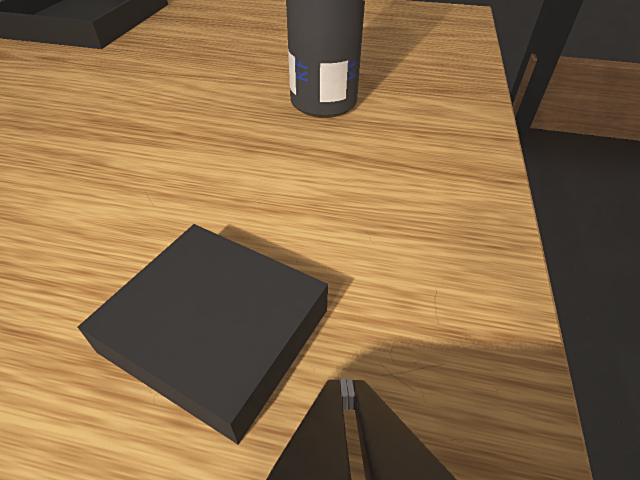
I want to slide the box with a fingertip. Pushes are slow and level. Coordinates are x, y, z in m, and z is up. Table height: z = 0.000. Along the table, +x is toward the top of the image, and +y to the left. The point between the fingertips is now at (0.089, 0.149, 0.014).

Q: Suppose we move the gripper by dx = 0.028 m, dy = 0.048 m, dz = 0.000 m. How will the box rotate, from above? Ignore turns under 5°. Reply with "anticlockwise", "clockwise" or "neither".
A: neither

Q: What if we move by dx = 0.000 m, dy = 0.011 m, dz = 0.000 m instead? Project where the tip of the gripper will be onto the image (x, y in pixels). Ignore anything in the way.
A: (316, 385)

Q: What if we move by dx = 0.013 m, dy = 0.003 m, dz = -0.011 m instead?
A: (336, 365)

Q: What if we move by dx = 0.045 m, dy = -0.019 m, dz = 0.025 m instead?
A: (391, 251)

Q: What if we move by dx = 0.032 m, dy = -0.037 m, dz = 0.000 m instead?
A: (429, 313)

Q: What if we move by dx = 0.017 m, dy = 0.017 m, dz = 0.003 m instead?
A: (300, 340)

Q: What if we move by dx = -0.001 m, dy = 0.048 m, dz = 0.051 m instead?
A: (186, 308)
